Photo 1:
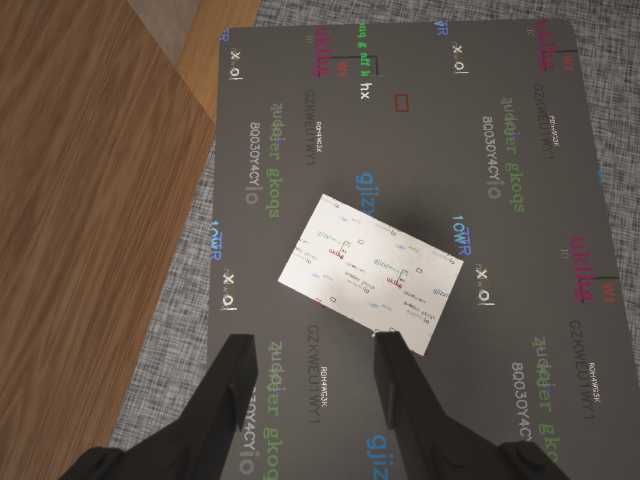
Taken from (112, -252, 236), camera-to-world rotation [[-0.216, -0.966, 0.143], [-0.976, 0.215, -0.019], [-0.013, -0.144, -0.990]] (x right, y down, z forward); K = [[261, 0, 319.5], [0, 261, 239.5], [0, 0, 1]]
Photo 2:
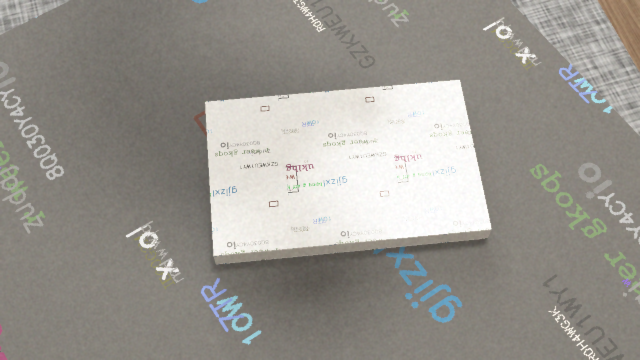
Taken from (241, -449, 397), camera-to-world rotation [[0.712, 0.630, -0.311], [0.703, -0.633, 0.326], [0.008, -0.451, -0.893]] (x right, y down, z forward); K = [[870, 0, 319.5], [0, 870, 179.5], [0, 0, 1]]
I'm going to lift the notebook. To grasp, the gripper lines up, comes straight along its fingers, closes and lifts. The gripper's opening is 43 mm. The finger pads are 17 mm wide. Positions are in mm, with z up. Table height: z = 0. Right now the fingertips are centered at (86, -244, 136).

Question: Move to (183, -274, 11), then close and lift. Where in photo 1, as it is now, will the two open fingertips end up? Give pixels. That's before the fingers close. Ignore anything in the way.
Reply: (305, 194) and (353, 193)

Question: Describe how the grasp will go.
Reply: It slips out as the fingers close.
